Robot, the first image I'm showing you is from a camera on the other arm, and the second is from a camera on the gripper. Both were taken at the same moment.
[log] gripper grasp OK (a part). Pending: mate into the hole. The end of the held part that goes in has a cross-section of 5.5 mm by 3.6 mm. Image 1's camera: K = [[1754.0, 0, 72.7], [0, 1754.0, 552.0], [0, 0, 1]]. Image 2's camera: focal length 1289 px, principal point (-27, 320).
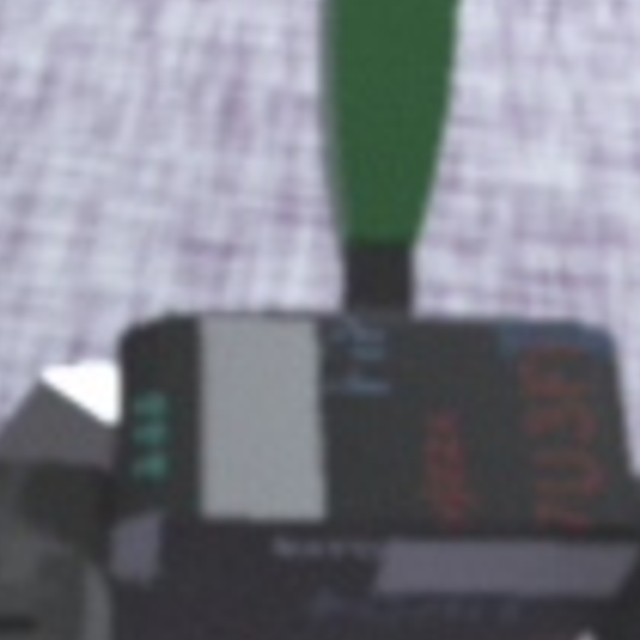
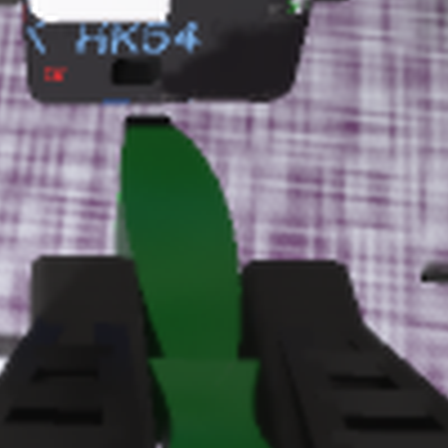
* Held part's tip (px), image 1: (377, 312)
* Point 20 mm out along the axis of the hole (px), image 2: (157, 183)
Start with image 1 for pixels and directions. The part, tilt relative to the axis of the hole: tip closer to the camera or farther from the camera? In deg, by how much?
12 degrees farther
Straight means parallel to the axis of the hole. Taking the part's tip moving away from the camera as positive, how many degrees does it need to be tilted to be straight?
-12°
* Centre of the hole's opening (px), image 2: (136, 72)
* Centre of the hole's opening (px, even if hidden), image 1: (385, 433)
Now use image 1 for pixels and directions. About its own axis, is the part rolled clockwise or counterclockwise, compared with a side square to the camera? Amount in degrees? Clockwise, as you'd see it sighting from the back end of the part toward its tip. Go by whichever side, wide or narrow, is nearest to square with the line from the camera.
Hard to tell from this view: probably between 7 degrees clockwise and 31 degrees counterclockwise. I'd look again from closer, or from another side.
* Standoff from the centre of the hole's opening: 10.5 mm
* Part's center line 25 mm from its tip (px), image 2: (170, 244)
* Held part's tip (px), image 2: (147, 128)
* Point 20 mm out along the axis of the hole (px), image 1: (370, 210)
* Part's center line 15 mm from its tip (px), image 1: (383, 131)
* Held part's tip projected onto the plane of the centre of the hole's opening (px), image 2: (136, 72)
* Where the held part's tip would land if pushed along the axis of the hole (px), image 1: (385, 433)
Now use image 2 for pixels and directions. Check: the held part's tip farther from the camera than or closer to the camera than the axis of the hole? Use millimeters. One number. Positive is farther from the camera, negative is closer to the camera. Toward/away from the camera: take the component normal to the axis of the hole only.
0.1
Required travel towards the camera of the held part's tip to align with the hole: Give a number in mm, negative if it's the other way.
0.1
